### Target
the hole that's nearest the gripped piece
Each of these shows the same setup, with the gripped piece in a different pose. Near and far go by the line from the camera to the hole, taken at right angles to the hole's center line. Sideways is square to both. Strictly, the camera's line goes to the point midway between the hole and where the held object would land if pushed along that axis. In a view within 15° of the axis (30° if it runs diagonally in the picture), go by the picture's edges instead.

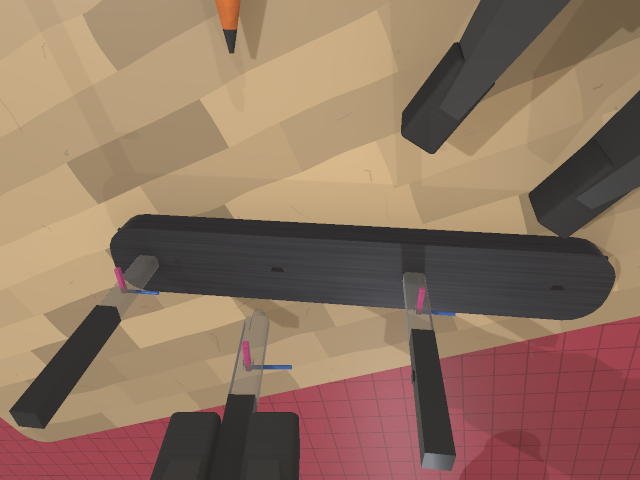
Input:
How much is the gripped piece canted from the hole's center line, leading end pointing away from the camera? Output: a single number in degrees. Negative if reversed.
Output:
2
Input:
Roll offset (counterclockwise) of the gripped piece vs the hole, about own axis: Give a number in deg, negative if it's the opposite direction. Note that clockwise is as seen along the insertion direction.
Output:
0
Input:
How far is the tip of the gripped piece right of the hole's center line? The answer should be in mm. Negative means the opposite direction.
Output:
-1
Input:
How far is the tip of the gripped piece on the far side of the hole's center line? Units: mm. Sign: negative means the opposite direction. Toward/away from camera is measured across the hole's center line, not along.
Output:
0
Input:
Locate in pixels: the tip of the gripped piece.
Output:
x=259, y=309
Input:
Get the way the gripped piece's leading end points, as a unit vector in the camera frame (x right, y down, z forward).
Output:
[0.00, -0.54, 0.84]
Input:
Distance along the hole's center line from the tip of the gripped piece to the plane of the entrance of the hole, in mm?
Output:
21 mm

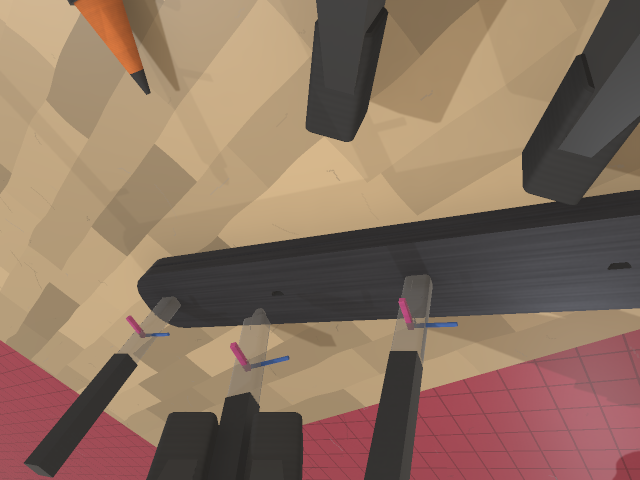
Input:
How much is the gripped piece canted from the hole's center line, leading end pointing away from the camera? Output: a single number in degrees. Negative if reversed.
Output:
11
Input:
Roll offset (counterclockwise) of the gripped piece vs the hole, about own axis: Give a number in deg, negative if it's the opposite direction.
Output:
-2
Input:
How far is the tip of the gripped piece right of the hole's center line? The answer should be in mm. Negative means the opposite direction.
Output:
-2
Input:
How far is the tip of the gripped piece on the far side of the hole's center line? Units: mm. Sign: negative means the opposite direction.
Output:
-3
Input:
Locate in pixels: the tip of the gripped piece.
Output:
x=259, y=309
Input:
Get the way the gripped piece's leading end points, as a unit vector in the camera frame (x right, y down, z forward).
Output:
[0.00, -0.54, 0.84]
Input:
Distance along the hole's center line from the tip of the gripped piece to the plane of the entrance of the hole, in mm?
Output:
10 mm

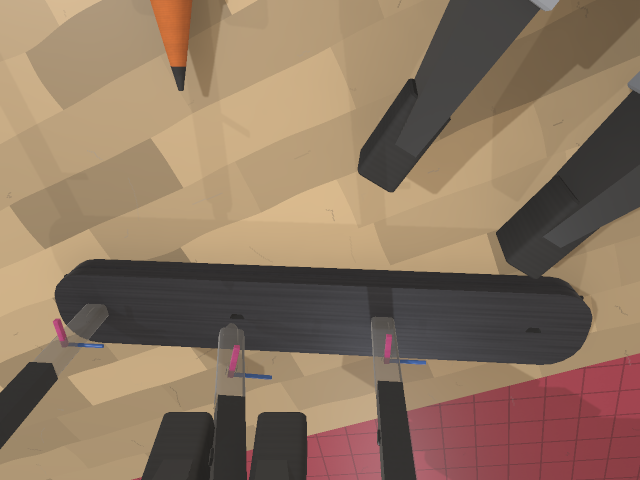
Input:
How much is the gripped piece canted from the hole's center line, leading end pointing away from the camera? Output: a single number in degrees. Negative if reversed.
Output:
8
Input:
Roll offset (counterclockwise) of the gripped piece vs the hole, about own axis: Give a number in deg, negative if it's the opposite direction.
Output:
-15
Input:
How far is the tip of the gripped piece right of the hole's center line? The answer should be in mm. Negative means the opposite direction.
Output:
-1
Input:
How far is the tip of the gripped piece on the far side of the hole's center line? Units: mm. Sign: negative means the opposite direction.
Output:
-1
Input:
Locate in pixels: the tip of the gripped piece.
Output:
x=231, y=324
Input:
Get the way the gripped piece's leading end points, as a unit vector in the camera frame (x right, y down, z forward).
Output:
[-0.17, -0.41, 0.89]
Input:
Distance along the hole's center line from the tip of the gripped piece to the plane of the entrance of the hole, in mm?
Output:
6 mm

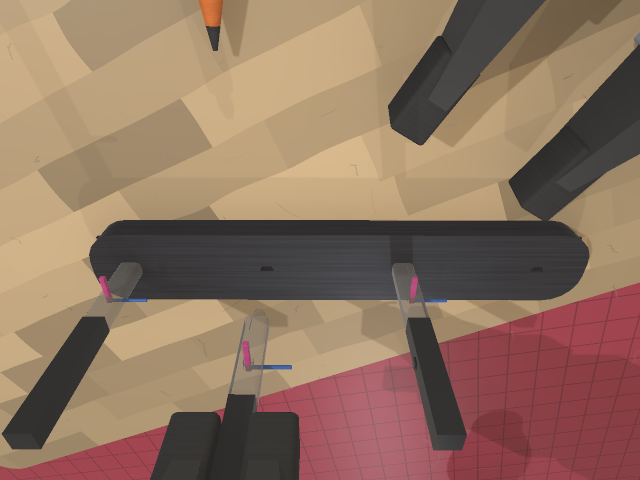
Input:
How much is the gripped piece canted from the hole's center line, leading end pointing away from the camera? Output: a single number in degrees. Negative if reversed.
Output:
0
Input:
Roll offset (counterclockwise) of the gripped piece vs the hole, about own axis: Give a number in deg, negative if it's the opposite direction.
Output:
0
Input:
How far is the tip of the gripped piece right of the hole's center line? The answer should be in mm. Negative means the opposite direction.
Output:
0
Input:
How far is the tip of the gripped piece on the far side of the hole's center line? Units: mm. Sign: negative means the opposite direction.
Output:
0
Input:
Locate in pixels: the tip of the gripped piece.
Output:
x=259, y=309
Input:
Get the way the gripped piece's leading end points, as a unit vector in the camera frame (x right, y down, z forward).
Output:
[0.00, -0.54, 0.84]
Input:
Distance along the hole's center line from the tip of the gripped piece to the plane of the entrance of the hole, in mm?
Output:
20 mm

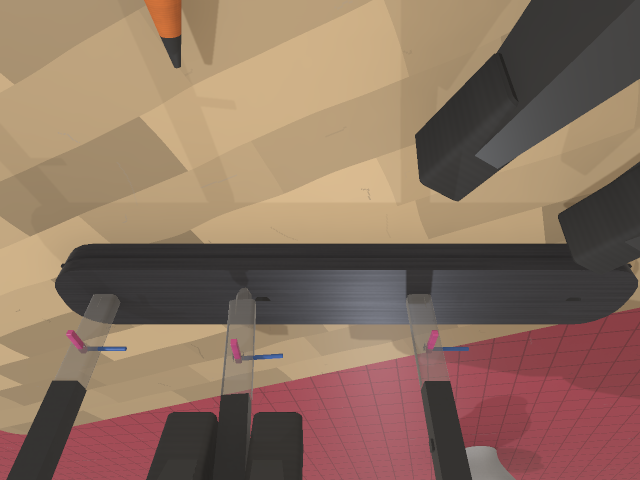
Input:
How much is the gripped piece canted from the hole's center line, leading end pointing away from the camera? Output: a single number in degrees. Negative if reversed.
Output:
1
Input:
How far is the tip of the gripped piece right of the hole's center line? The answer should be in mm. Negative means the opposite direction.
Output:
-5
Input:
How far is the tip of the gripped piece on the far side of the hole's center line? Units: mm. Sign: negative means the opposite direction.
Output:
-5
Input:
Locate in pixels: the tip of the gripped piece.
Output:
x=244, y=288
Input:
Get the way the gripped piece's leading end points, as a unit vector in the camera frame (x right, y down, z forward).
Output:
[-0.07, -0.72, 0.69]
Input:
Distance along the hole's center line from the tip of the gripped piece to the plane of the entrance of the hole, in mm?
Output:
0 mm

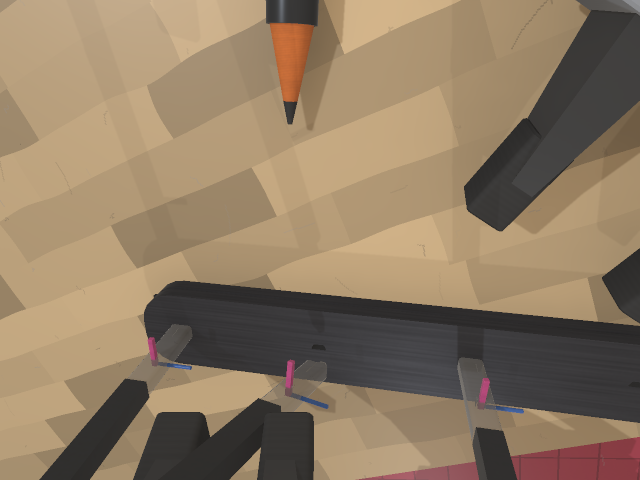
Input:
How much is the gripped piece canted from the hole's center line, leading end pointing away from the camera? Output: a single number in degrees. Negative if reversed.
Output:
13
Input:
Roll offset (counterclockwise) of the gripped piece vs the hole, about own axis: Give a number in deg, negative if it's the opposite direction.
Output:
0
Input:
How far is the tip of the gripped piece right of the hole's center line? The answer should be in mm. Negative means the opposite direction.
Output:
3
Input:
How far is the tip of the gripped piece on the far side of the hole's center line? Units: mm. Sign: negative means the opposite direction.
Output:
1
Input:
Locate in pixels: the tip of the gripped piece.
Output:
x=323, y=363
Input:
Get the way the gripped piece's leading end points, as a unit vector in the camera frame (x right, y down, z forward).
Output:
[0.41, -0.10, 0.91]
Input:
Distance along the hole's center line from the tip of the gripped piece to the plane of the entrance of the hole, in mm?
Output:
5 mm

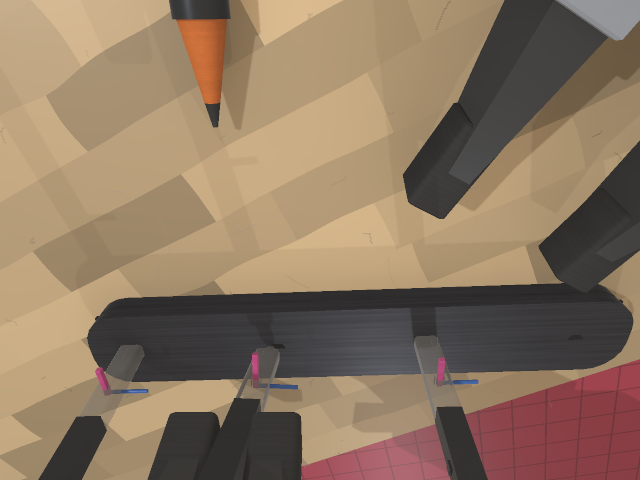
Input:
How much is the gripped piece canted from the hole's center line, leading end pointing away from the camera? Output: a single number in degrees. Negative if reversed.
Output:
16
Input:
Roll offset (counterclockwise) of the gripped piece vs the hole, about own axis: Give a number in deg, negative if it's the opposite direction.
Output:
-3
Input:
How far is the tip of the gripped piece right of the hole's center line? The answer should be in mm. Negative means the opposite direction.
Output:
-2
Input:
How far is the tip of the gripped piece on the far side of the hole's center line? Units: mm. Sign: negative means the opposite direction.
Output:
0
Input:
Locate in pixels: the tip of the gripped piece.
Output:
x=270, y=347
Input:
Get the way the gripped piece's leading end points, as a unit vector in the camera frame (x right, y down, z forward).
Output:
[0.06, -0.21, 0.98]
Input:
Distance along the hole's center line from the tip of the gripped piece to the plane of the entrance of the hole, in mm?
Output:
0 mm

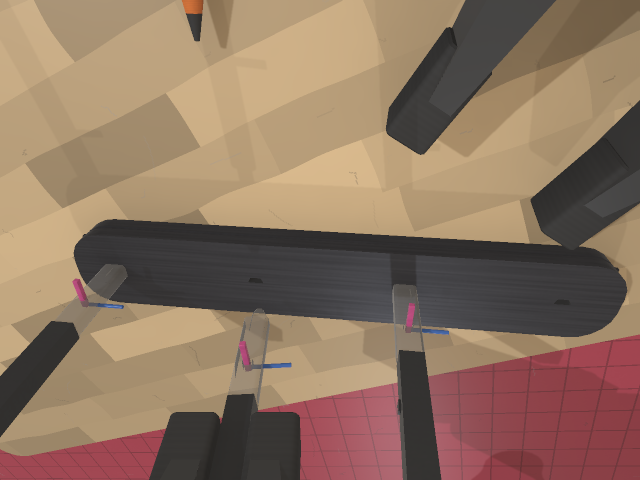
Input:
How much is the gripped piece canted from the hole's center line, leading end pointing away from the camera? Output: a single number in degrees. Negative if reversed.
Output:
2
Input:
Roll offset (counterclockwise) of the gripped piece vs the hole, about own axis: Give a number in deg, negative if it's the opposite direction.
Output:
5
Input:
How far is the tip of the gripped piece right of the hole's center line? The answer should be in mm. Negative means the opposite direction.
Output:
4
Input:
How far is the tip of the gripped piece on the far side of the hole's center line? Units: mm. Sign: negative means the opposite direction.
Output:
2
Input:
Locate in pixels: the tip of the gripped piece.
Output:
x=259, y=309
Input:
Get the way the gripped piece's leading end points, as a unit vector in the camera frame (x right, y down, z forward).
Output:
[0.00, -0.54, 0.84]
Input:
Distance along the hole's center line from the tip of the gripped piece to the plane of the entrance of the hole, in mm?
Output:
9 mm
